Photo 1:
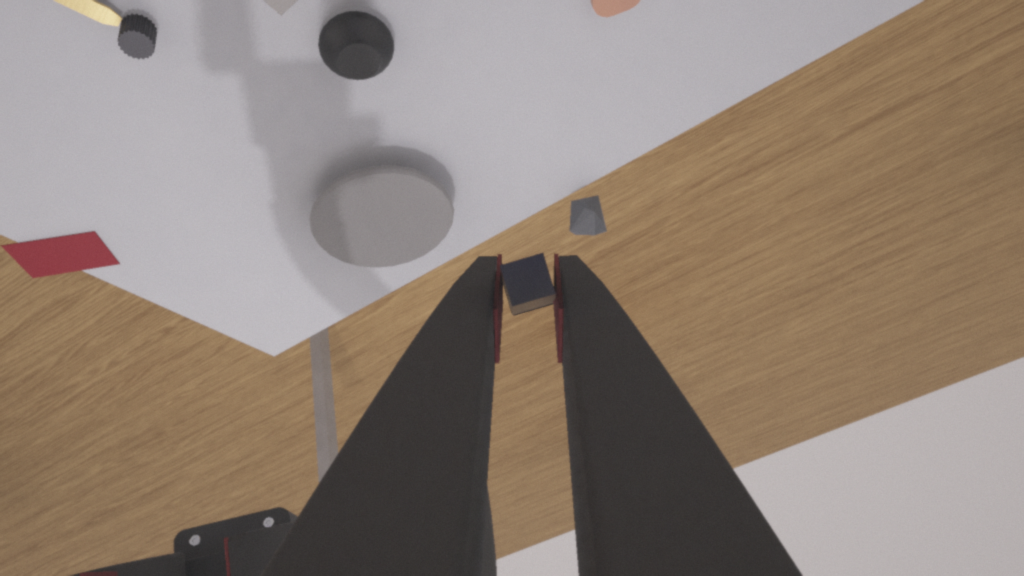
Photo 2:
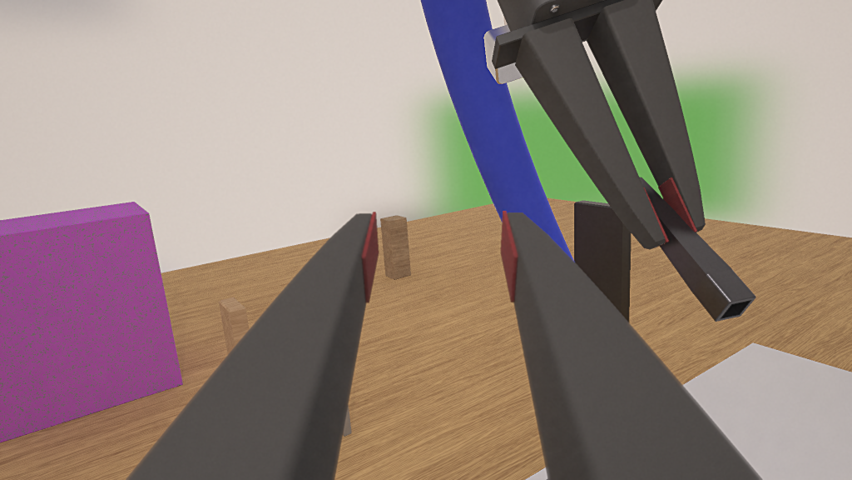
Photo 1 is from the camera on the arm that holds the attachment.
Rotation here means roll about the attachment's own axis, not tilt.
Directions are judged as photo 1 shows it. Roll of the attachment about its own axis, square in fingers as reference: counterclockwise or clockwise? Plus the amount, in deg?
counterclockwise, 16°
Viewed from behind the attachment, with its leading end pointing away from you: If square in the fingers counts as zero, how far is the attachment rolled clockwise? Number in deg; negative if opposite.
-16
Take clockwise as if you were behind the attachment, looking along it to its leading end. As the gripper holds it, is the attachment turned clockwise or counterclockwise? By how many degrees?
counterclockwise, 16°
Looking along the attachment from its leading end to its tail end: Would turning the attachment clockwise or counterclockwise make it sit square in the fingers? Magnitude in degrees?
counterclockwise, 16°
